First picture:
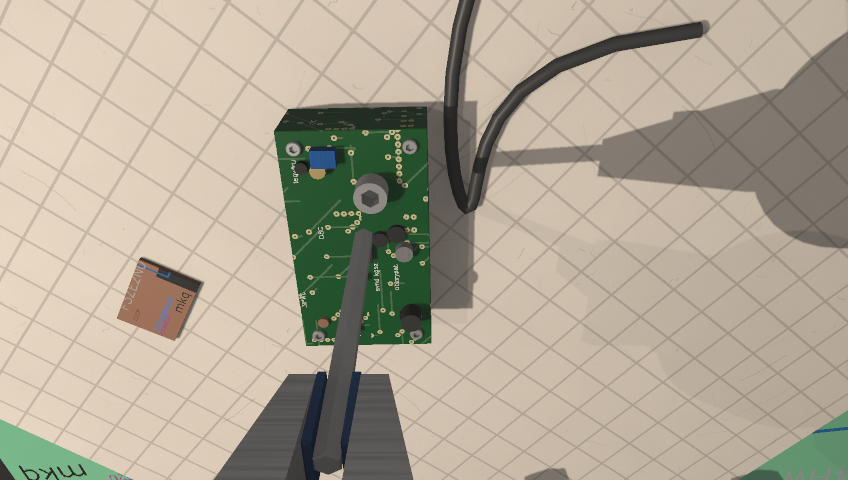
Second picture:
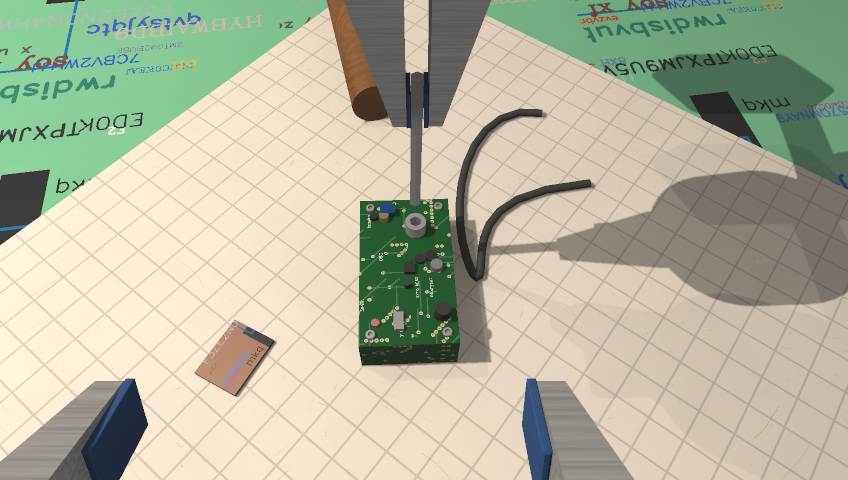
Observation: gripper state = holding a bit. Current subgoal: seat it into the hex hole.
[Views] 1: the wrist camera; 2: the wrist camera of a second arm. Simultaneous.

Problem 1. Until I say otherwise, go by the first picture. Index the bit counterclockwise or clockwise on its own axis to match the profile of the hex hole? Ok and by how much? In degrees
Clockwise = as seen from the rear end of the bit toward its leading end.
Counterclockwise, 1 deg

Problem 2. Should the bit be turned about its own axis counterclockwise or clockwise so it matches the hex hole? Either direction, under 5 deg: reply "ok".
ok

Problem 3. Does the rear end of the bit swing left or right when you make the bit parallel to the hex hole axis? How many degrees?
Left, 1 deg

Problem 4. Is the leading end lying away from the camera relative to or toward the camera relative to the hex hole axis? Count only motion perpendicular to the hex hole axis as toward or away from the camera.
Away

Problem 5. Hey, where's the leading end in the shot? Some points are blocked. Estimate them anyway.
(364, 236)

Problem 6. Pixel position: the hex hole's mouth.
(370, 198)

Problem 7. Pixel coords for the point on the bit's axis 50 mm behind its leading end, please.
(345, 353)

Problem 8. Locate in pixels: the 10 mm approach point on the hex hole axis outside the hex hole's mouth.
(367, 213)

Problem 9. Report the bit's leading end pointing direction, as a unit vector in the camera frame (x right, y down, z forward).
[-0.02, -0.49, 0.87]

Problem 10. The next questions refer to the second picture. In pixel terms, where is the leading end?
(415, 202)

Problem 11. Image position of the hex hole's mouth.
(415, 221)

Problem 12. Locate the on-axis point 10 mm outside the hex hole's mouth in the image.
(415, 209)

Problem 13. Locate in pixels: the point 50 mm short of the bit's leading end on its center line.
(416, 129)

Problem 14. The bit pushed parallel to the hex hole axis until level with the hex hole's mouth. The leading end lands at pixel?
(415, 225)

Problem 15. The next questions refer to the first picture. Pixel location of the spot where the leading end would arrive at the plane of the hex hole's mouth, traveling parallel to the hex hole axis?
(369, 205)
